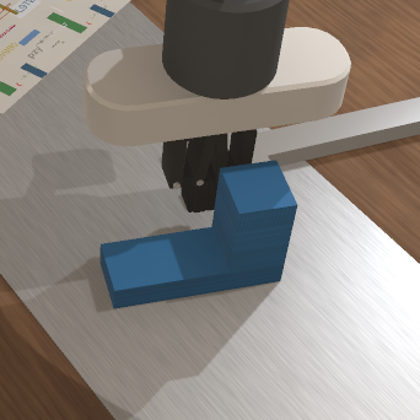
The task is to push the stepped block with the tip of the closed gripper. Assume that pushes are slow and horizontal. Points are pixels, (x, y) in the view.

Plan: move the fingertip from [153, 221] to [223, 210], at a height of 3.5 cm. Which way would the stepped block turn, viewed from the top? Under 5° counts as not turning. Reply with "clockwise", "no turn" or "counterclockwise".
clockwise
